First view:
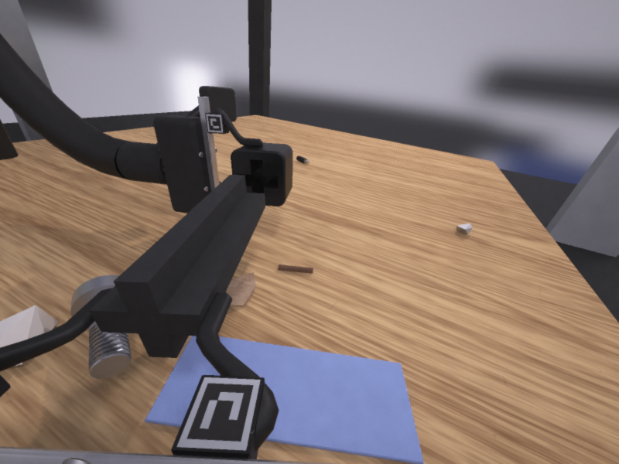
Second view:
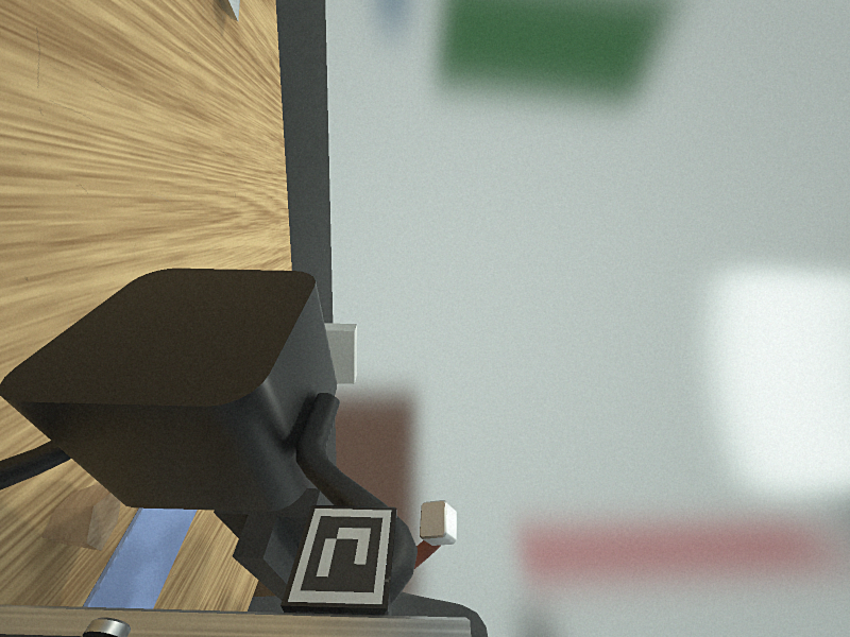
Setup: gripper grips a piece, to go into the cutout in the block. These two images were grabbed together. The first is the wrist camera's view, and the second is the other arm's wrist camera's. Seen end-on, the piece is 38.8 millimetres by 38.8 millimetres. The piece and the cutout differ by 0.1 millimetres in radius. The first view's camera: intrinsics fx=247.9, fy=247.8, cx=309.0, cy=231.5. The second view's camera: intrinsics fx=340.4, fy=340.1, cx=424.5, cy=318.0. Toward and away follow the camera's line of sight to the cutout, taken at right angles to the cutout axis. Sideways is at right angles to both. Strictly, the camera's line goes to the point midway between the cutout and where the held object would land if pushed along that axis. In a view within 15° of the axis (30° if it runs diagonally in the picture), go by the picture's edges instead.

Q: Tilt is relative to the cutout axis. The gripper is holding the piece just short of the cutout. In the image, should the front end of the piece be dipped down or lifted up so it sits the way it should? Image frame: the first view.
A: down

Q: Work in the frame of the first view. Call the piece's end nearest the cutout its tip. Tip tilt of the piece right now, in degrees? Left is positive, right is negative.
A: +3°

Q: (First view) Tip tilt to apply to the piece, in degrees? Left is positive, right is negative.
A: -3°

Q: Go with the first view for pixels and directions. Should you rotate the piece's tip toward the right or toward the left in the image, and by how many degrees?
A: Toward the right, 3°

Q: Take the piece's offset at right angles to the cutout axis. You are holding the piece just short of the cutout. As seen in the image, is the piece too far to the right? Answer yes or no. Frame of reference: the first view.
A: No

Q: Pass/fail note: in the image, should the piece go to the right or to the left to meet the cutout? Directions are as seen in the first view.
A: To the right

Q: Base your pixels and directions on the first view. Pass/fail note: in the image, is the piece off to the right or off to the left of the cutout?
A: Off to the left

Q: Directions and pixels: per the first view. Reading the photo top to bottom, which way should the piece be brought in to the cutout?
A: Toward the top

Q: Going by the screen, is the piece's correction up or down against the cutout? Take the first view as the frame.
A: The correction is up on the screen.

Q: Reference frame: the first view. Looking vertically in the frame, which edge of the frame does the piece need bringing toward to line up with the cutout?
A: The top edge
